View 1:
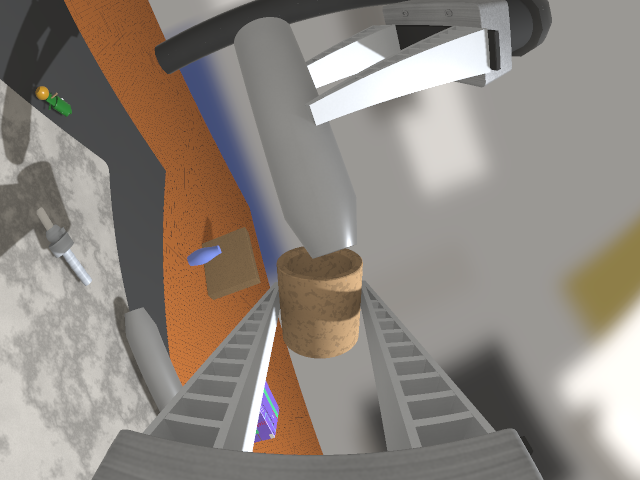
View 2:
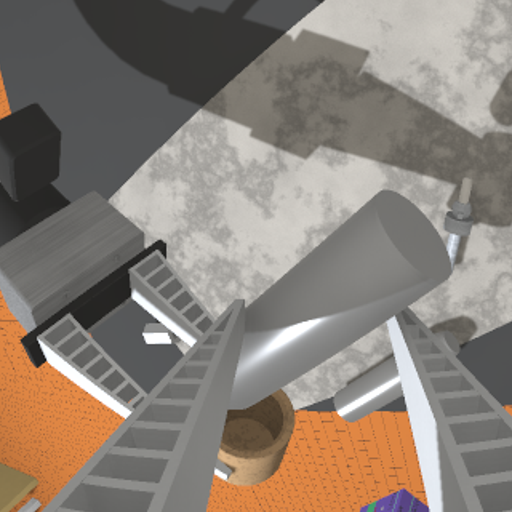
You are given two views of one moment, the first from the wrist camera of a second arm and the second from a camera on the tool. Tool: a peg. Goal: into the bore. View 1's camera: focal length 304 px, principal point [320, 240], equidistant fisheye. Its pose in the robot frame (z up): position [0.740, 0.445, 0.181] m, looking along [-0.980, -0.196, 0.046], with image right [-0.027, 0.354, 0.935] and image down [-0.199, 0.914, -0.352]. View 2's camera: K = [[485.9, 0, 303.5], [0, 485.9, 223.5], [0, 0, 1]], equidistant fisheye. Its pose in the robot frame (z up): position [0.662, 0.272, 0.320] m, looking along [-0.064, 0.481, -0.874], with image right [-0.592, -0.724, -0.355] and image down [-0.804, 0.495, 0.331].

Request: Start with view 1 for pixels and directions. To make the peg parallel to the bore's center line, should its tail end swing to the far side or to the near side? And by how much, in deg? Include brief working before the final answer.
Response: If it were straight, the peg would be seen about 67° from end-on
It's seen about 91° from end-on
Its tail end leans 91 - 67 = 24° to the far side, so its leading end points to the near side
Final answer: 24 degrees to the near side

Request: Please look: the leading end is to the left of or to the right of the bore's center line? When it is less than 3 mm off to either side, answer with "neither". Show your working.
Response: Leading end at [334, 251], bore at [319, 260]
Gap along the axis ≈ 11.7 mm
Pushed straight in, it lands at [334, 277]
Its miss has a component of 14.8 px right
Scale that way ≈ 2.24 px/mm
Offset = 14.8 / 2.24 = 6.6 mm
Final answer: right

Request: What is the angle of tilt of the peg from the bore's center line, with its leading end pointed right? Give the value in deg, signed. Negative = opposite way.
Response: 18

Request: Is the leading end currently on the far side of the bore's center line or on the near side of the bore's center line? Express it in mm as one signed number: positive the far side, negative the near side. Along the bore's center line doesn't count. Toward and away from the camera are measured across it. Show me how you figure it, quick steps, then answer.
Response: View 1: leading end at [334, 251], bore at [319, 260]
View 2: leading end at [207, 389], bore at [248, 415]
Let g be the gap along the axis, d the offset away from view 1's camera, and s the offset to the right in view 1
s ≈ 6.6 mm
In view 1 it looks 3.4 mm out along the axis: 0.91 g + 0.41 d - 0.01 s = 3.4
In view 2 it looks -18.4 mm across the axis (right is positive): 0.85 d - 0.53 s = -18.4
Solving: g = 11.7 mm, d = -17.5 mm
Final answer: -17.5
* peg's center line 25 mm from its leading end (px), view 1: [315, 193]
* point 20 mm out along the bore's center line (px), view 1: [319, 219]
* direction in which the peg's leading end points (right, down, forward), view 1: [0.31, 0.95, -0.07]
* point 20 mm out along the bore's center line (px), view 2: [251, 395]
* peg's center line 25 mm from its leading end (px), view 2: [239, 366]
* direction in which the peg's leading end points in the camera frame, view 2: [-0.62, 0.58, 0.53]
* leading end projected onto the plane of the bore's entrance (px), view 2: [208, 400]
